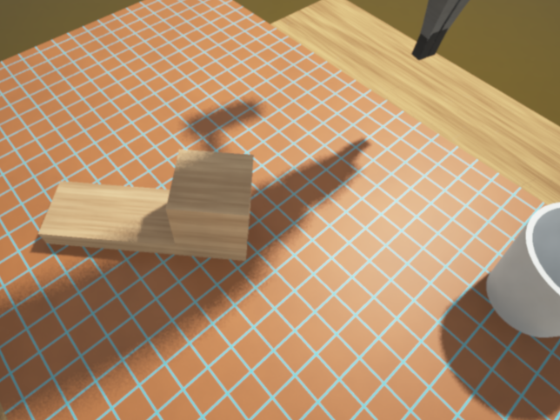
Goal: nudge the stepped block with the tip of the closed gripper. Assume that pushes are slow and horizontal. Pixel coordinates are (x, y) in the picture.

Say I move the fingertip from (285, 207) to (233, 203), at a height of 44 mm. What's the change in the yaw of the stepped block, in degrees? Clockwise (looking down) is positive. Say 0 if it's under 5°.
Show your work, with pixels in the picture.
In the picture, it goes mostly left.
The center of mass is at (181, 210). Projected to the push's height, it's at (178, 198).
The push's line passes through the center of mass.
Pushing left, through the center of mass, slides it with almost no turn.
Answer: 0
